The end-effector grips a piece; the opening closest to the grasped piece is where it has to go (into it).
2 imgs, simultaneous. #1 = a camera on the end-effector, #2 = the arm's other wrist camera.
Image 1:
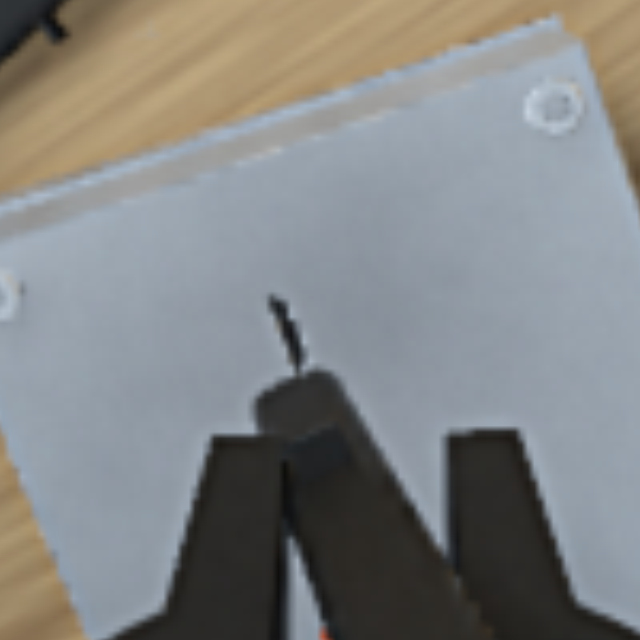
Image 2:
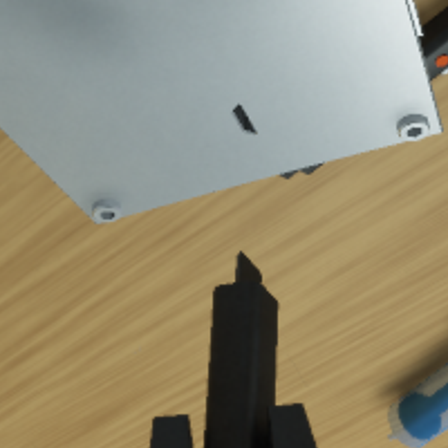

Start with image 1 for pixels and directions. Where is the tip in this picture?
(304, 416)

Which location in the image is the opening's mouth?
(290, 335)

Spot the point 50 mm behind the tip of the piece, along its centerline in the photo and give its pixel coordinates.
(395, 610)

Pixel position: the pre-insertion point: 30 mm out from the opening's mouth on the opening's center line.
(282, 413)

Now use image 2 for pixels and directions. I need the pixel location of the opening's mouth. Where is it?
(243, 121)

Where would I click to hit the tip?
(247, 262)

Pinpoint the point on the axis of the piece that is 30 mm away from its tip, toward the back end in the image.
(239, 439)

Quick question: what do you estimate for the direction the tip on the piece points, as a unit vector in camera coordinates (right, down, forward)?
[0.07, -0.91, 0.40]

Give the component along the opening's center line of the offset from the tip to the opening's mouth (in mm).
29.7 mm

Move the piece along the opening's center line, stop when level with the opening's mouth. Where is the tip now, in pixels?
(232, 120)

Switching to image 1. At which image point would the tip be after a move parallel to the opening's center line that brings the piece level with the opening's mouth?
(307, 338)

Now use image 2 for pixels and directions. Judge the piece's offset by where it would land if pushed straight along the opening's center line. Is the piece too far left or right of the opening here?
left

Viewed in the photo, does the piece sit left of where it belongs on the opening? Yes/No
Yes

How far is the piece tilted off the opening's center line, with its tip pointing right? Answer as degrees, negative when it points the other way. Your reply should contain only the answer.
+7

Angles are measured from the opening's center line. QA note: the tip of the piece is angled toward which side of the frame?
Right

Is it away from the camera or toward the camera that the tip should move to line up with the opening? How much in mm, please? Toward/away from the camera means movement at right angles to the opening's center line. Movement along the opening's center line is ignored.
Away, 0.4 mm
